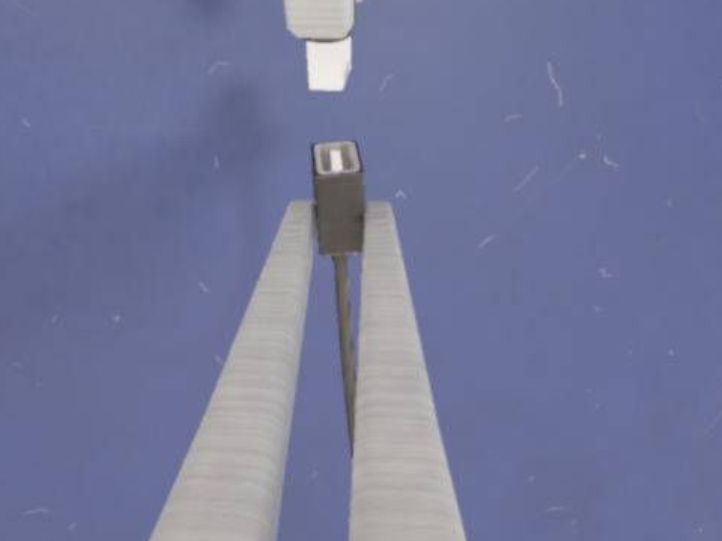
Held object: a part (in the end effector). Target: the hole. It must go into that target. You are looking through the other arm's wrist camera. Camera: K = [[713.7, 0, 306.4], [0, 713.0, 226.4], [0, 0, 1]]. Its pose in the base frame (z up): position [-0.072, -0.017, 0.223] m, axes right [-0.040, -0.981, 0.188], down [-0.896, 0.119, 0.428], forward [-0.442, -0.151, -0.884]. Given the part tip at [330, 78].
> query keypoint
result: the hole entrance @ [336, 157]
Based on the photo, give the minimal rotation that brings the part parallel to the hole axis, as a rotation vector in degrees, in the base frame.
[0, 0, 0]

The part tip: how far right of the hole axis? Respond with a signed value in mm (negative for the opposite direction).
-0.5

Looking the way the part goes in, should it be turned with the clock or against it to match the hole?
Against it

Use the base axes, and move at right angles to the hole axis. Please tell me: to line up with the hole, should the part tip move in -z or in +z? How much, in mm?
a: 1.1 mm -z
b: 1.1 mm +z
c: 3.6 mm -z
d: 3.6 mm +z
c

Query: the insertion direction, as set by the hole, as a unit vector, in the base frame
[-0.99, -0.05, -0.16]

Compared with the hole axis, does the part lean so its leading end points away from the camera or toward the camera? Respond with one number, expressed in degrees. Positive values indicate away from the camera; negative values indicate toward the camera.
0

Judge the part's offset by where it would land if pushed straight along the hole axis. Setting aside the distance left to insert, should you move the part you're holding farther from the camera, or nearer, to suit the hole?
Farther

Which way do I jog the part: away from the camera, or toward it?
away

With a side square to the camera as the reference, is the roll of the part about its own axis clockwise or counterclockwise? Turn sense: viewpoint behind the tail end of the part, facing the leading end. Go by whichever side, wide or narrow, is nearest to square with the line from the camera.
clockwise

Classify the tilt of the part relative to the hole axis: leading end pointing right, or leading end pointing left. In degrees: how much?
0°

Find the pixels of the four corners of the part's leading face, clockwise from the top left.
[320, 67], [351, 68], [342, 90], [309, 89]

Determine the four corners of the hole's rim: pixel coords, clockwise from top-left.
[319, 146], [349, 143], [354, 169], [322, 171]

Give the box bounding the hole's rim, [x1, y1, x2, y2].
[319, 143, 354, 171]

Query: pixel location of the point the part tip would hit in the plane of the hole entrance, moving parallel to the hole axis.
[334, 166]

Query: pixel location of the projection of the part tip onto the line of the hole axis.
[332, 71]
